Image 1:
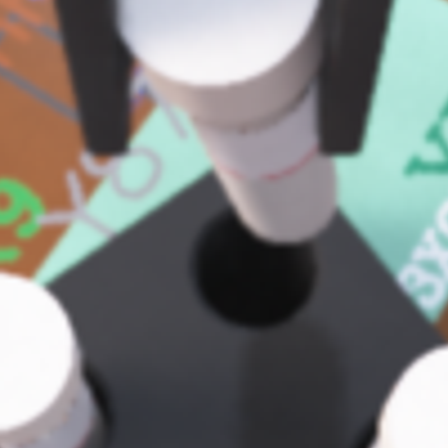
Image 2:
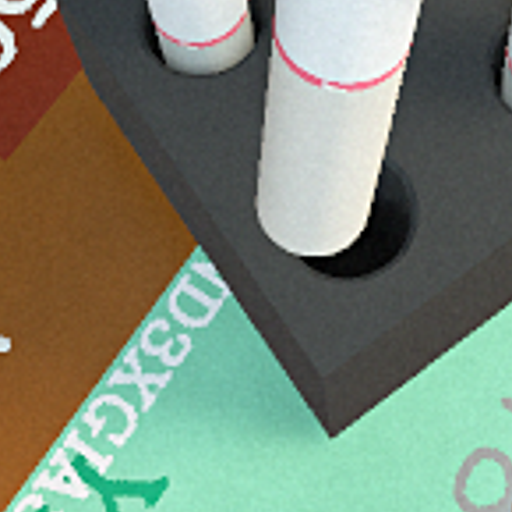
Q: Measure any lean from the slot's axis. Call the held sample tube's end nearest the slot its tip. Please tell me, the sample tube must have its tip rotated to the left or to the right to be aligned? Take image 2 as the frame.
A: To the right.
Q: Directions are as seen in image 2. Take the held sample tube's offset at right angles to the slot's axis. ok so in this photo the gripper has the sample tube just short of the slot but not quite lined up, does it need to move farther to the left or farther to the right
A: farther to the right
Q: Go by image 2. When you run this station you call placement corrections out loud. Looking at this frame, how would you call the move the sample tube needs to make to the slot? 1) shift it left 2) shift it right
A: 2
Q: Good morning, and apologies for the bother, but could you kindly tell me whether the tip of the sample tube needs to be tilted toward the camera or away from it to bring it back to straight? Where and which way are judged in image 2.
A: Away
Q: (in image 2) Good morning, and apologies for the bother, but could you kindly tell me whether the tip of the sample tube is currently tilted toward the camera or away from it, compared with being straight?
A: Toward
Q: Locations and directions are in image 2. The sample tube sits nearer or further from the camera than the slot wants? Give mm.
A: Nearer, 4.8 mm.
